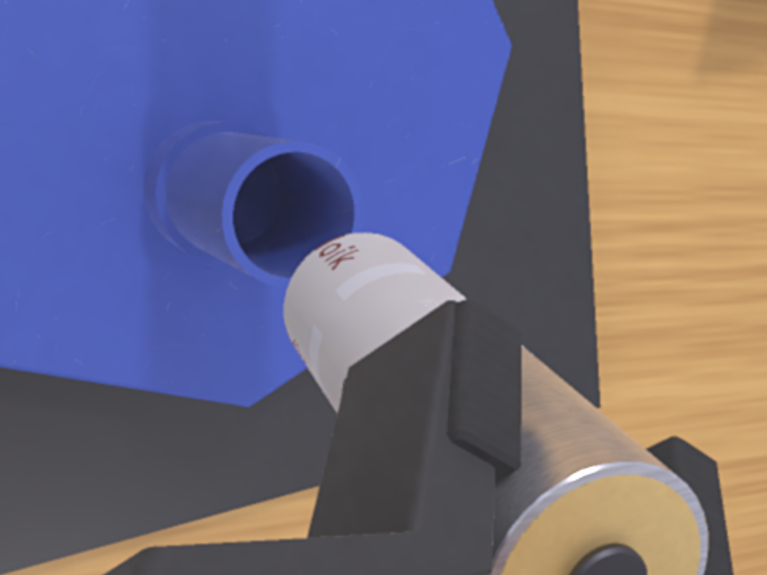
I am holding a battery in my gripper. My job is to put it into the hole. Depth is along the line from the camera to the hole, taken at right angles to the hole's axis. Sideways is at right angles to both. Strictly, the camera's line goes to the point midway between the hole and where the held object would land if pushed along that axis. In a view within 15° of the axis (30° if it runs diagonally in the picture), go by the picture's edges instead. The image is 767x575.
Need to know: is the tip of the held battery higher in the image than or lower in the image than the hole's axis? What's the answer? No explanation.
Lower

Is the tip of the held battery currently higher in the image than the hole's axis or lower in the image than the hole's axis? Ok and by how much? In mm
Lower, 9.3 mm

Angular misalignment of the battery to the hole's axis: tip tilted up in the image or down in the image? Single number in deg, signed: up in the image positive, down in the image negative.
10

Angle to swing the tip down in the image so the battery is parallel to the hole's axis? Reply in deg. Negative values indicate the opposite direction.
10

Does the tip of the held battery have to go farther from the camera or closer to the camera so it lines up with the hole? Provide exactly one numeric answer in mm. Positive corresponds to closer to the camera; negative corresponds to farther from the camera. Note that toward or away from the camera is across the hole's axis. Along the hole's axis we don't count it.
-1.2

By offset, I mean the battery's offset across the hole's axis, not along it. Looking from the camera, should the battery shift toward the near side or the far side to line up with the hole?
Far side

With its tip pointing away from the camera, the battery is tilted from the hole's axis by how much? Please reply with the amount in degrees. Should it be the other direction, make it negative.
2

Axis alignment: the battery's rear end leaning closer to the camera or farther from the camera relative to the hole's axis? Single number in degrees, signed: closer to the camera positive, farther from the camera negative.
2

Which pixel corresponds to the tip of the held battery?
(356, 303)

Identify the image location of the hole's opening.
(295, 215)

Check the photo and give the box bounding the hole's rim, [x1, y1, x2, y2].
[232, 151, 354, 278]

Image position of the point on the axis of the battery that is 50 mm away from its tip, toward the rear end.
(501, 467)

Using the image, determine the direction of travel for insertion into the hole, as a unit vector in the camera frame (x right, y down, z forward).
[-0.48, -0.13, 0.87]

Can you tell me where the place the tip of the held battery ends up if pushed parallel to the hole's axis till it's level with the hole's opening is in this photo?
(269, 262)
